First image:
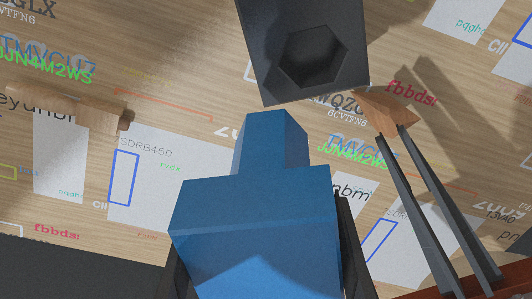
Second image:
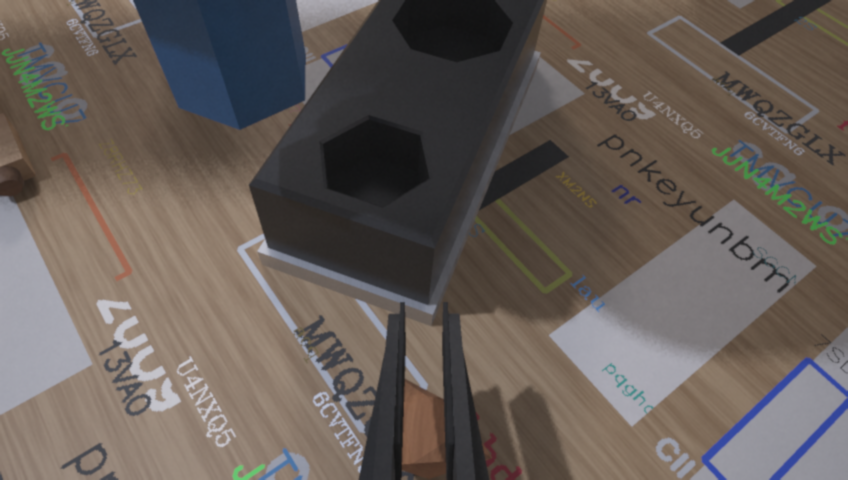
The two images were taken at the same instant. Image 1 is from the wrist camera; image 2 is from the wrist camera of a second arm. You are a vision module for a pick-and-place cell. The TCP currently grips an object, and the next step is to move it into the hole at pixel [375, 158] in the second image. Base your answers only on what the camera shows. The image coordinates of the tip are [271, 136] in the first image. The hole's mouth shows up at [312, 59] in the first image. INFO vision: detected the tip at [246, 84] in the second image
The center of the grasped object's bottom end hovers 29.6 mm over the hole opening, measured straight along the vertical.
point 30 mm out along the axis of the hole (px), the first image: [320, 92]
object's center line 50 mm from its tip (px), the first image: [266, 230]
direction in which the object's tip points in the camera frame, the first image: [0.04, -0.59, 0.80]
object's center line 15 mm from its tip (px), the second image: [228, 23]
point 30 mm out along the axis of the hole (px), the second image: [372, 67]
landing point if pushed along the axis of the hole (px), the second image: [269, 174]
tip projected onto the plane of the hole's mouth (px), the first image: [270, 100]
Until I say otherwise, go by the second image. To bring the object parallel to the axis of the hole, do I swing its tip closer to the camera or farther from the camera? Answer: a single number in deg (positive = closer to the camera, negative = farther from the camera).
-1
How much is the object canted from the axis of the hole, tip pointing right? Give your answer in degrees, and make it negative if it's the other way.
2
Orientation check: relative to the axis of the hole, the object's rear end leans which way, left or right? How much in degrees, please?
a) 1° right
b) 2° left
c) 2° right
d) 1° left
b
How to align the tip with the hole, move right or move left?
right
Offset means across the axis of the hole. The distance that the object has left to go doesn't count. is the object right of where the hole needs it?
no
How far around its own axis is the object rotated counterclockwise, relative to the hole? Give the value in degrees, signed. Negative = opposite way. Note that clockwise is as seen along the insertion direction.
-4
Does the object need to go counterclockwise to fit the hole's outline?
Yes
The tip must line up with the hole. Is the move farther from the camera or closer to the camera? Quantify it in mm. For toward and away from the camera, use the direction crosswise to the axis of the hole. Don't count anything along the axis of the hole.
farther, 1 mm
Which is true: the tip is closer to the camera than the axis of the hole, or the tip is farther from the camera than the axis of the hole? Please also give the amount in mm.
closer, 1 mm
